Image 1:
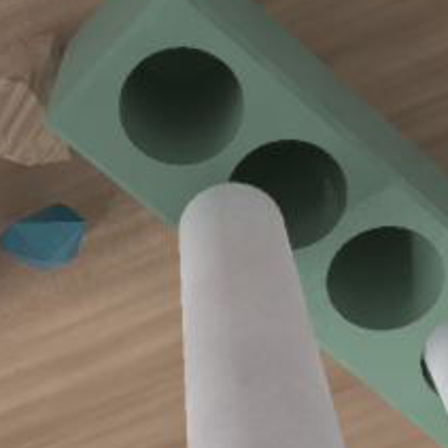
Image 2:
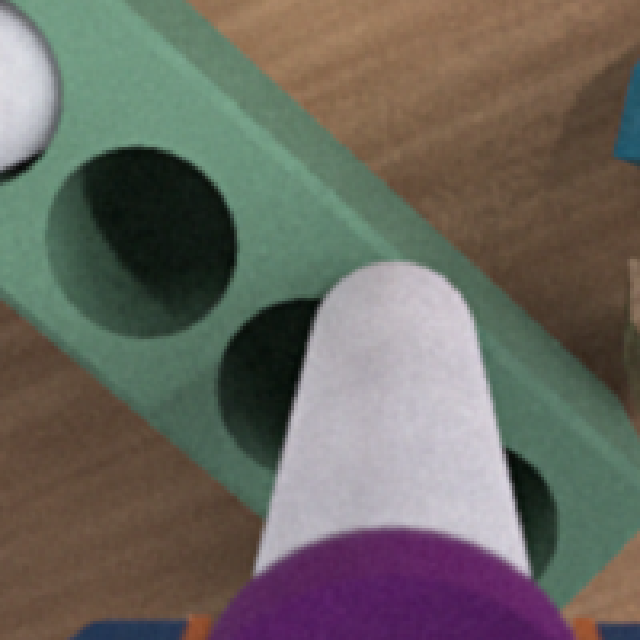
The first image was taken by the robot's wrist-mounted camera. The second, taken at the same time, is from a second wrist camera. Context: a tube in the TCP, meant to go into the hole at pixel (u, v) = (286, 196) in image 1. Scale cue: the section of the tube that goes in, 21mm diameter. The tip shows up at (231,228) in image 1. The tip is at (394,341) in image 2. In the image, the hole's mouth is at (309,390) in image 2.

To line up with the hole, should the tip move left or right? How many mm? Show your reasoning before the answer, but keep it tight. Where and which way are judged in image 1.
Tip at (231,228), hole at (286,196)
Gap along the axis ≈ 1.1 mm
Pushed straight in, it lands at (230,226)
Its miss has a component of 61.0 px left
Scale that way ≈ 5.0 px/mm
Offset = 61.0 / 5.0 = 12.2 mm
=> right, 12.2 mm

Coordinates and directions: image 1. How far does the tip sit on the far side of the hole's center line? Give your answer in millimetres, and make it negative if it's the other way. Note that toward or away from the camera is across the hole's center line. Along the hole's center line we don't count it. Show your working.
Image 1: tip at (231,228), hole at (286,196)
Image 2: tip at (394,341), hole at (309,390)
Let g be the gap along the axis, d the offset away from image 1's camera, and s the offset to the right in image 1
s ≈ -12.2 mm
In image 1 it looks 3.3 mm out along the axis: 0.42 g + 0.9 d + 0.06 s = 3.3
In image 2 it looks -8.4 mm out along the axis: 0.23 g - 0.88 d + 0.42 s = -8.4
Solving: g = 1.0 mm, d = 4.0 mm
=> +4.0

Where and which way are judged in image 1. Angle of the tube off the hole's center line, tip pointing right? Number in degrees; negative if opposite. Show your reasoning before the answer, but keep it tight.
Tip at (231,228)
50 mm back along its center line: (252,370)
If it were straight, that would be at (252,370)
The difference has a component of 0.0 px right
At about 6.51 px/mm, that's 0.0 / 6.51 = 0.0 mm
Its rear end leans asin(0.0 / 50) = 0° that way
=> 0

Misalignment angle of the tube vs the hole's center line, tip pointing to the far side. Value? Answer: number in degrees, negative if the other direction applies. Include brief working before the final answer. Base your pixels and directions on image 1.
Tip at (231,228)
50 mm back along its center line: (252,370)
If it were straight, that would be at (252,370)
The difference has a component of 0.0 px to the far side
At about 5.57 px/mm, that's 0.0 / 5.57 = 0.0 mm
Its rear end leans asin(0.0 / 50) = 0° that way
=> 0
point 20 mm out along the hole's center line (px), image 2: (301,428)
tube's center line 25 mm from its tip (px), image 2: (393,385)
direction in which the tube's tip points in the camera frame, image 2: [-0.01, -0.31, 0.95]
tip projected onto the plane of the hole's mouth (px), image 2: (394,340)

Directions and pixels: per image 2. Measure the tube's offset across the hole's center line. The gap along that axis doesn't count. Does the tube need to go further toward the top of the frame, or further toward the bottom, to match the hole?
Further toward the bottom

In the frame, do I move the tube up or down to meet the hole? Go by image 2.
down
